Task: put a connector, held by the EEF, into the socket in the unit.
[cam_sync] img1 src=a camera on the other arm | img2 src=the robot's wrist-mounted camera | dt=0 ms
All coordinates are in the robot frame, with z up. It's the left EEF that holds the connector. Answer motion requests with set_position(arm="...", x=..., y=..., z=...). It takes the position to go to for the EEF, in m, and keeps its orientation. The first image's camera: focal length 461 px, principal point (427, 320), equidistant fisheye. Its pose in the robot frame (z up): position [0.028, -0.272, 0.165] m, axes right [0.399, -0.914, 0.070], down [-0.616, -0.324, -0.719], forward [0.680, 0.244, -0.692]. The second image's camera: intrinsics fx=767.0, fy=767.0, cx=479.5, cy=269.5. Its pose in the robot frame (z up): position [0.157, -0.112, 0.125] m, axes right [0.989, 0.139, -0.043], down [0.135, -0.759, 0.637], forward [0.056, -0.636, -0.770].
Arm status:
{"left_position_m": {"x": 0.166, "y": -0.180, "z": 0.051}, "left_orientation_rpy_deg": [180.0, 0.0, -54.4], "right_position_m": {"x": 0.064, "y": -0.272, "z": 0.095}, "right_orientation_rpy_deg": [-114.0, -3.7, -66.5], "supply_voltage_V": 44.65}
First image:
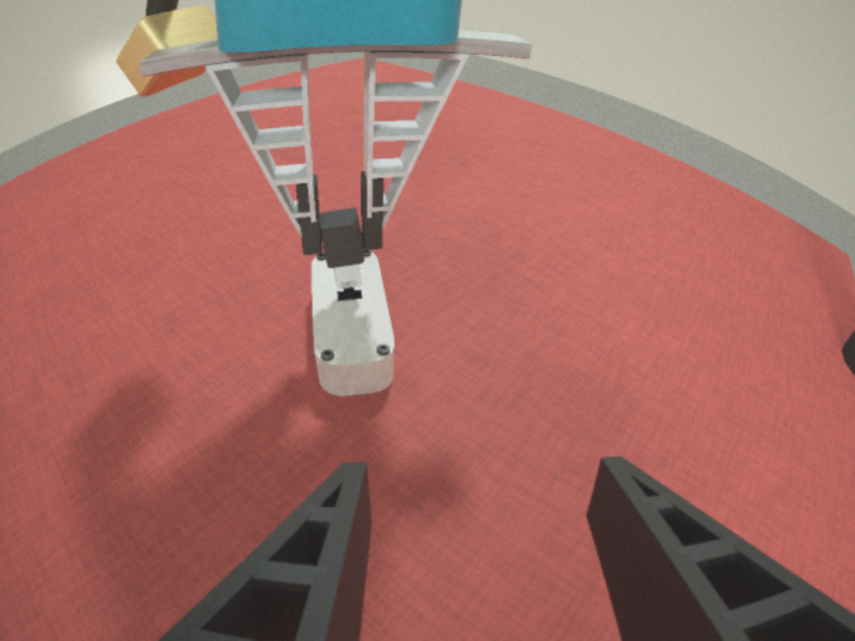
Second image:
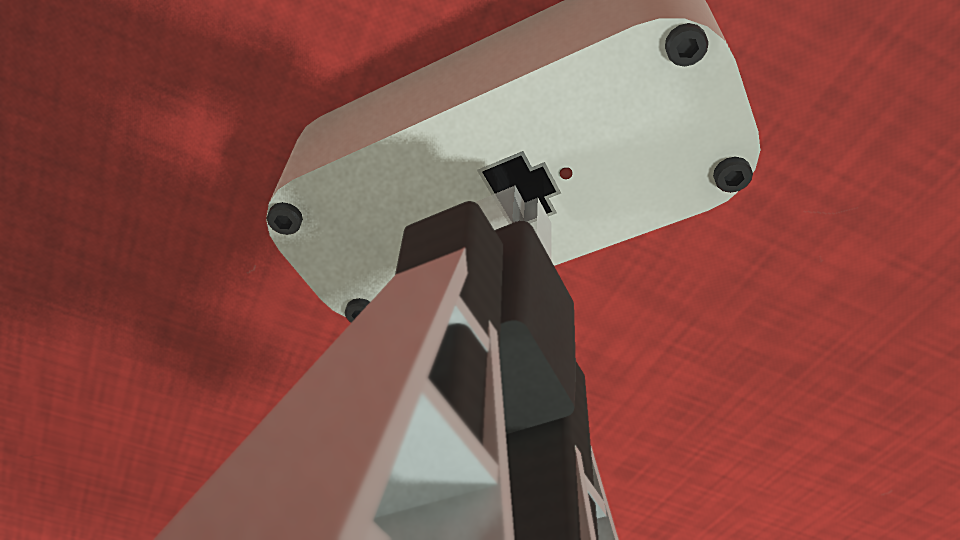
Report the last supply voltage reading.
44.65 V

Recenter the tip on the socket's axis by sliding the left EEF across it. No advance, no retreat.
set_position(arm="left", x=0.167, y=-0.180, z=0.051)
